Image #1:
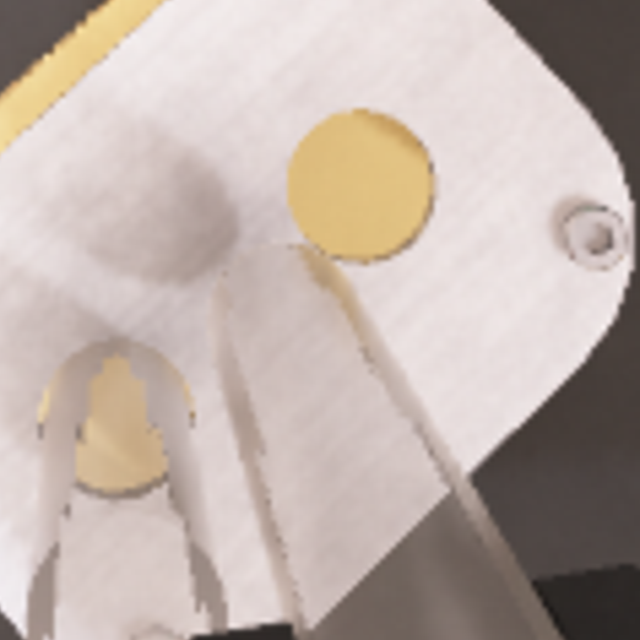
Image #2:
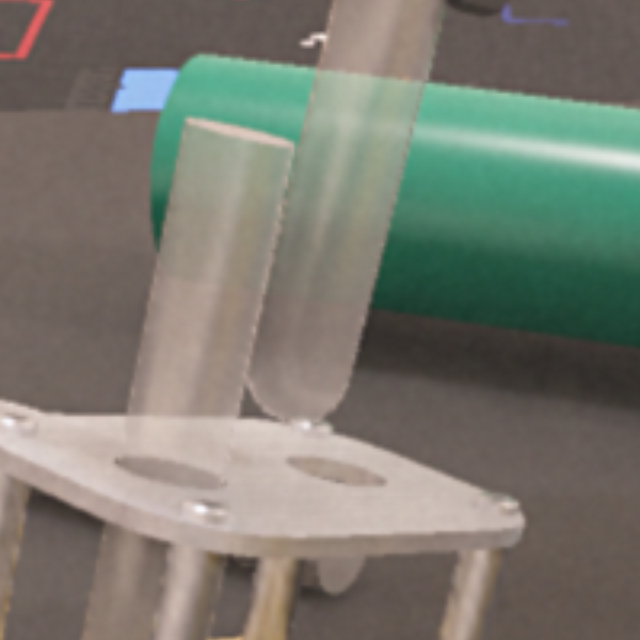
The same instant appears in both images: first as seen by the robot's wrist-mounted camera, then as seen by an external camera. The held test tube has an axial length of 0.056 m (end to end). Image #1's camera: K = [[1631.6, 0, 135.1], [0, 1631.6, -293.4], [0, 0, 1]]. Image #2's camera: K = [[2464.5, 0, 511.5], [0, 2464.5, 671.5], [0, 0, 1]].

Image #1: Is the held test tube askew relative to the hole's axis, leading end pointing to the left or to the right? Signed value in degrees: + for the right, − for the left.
-1.3

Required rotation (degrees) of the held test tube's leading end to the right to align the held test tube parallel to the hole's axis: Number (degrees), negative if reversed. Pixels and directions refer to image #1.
1.3

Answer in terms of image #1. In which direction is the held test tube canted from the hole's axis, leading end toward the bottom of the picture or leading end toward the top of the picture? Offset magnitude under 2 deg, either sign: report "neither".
Up

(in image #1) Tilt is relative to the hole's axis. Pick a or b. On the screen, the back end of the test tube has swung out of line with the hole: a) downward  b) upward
a

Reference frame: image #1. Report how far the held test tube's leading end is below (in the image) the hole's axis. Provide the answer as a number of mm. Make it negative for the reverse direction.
6.2
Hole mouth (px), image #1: (361, 186)
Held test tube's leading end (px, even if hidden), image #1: (274, 300)
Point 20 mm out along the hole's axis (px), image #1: (419, 246)
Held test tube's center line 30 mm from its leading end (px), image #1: (362, 508)
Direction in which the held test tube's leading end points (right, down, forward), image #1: [-0.05, 0.04, 1.00]
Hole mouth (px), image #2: (336, 471)
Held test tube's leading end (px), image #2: (285, 418)
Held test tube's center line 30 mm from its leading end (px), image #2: (364, 106)
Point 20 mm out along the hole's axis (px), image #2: (380, 271)
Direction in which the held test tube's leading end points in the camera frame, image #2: [-0.27, 0.90, 0.34]
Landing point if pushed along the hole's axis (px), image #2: (273, 472)
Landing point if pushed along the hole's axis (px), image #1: (266, 281)

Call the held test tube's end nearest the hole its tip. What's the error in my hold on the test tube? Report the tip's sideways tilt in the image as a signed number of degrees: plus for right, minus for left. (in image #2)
-1.9°

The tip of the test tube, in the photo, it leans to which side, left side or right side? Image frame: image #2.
left
